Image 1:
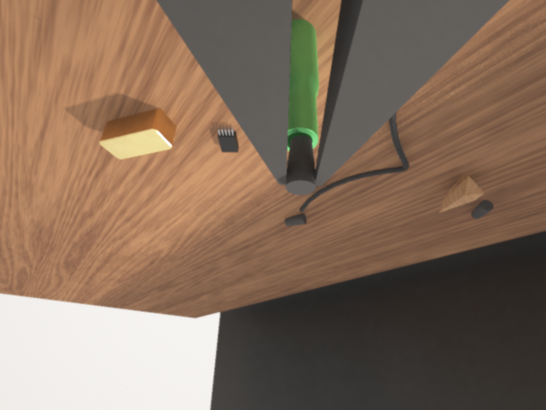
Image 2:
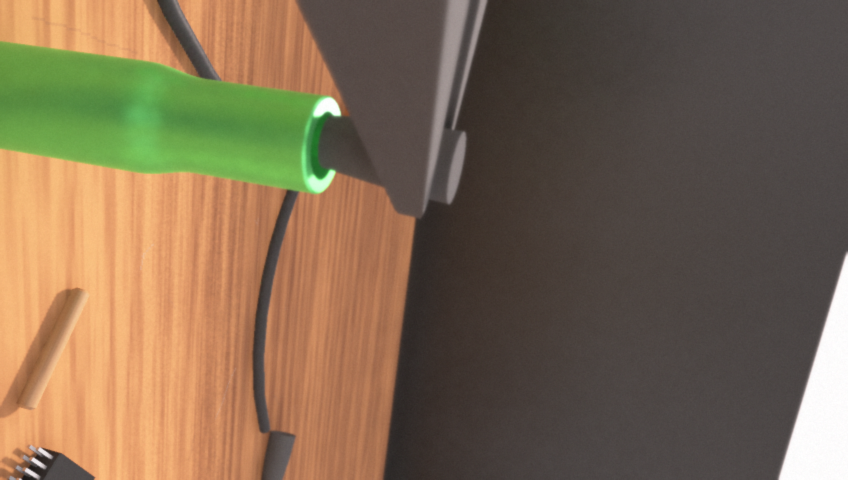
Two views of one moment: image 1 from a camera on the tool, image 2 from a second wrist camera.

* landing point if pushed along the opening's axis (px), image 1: [301, 141]
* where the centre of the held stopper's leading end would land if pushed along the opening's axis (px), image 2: [326, 141]
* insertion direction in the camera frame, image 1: [0.03, -0.88, 0.47]
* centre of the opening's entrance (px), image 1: [298, 141]

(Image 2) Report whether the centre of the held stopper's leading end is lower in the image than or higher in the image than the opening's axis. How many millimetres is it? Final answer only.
1 mm higher
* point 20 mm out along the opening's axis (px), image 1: [299, 179]
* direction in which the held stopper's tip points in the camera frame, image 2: [-0.96, -0.22, 0.17]
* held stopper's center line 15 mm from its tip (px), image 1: [300, 170]
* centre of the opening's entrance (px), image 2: [324, 145]
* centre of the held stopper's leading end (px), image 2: [328, 141]
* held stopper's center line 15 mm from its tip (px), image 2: [409, 158]

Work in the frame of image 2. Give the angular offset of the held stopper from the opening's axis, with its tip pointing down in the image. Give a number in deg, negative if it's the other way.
-3

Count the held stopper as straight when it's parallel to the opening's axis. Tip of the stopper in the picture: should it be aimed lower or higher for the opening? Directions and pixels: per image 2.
lower
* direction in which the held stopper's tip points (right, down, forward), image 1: [0.05, -0.90, 0.43]
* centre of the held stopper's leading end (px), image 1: [301, 142]

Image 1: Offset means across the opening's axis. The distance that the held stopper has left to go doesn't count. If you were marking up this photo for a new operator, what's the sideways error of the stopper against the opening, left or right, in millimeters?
Right, 1 mm
